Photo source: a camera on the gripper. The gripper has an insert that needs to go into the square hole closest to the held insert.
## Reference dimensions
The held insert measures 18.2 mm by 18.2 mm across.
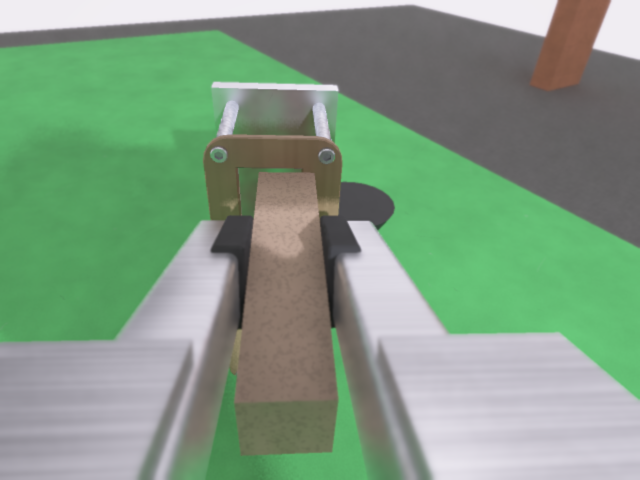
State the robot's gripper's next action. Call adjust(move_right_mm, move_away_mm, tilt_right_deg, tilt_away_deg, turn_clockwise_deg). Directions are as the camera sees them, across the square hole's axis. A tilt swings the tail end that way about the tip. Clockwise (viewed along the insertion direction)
adjust(-5.5, 0.5, 0, 0, 0)
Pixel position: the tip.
(286, 196)
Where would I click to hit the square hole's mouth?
(270, 196)
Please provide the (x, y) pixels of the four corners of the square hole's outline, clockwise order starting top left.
(237, 169), (301, 169), (300, 221), (241, 221)
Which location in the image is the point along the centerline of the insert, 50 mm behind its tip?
(286, 301)
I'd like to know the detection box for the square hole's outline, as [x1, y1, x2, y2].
[237, 169, 301, 221]
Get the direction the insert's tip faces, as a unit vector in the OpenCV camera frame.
[-0.06, -0.60, 0.80]
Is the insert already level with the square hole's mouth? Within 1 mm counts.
Yes
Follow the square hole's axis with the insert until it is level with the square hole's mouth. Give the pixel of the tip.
(286, 196)
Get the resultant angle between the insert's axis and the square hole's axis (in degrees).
0°
